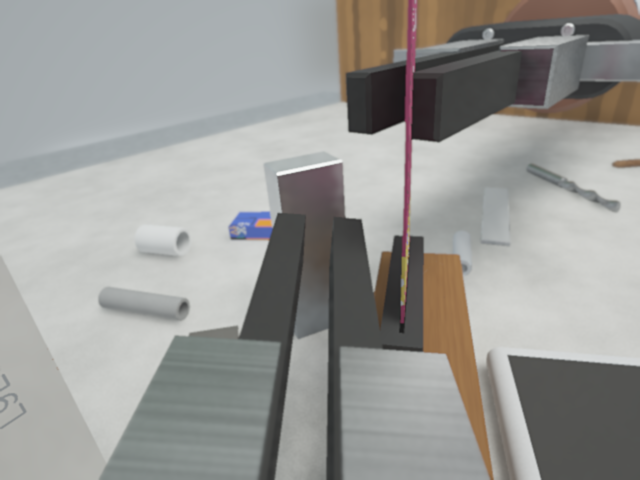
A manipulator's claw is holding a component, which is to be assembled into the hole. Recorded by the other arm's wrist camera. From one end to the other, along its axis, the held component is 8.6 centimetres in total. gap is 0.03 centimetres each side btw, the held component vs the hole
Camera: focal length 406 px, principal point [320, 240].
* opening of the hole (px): [405, 279]
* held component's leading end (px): [405, 273]
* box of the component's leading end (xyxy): [400, 238, 409, 320]
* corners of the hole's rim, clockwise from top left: [406, 242], [410, 242], [404, 331], [399, 331]
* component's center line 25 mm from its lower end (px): [407, 206]
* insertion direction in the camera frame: [0.07, 0.88, 0.46]
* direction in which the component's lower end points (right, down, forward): [0.07, 0.88, 0.46]
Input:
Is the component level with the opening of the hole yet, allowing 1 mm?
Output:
yes
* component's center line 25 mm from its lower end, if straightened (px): [407, 206]
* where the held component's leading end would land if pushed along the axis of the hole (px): [405, 273]
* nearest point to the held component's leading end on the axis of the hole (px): [405, 279]
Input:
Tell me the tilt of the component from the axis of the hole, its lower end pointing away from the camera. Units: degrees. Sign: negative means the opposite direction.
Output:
0
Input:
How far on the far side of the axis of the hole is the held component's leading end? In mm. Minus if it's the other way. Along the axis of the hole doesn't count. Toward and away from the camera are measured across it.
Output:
4
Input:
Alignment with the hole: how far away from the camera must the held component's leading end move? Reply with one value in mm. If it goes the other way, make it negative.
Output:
-4
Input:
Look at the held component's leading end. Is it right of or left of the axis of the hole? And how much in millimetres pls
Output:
0 mm
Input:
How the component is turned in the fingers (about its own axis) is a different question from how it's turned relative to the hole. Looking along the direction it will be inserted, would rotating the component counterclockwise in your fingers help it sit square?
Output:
No
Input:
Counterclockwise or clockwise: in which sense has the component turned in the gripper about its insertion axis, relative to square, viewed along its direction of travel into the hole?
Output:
Counterclockwise
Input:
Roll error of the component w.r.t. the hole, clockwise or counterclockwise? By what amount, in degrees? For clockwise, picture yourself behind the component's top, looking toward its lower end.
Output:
0°
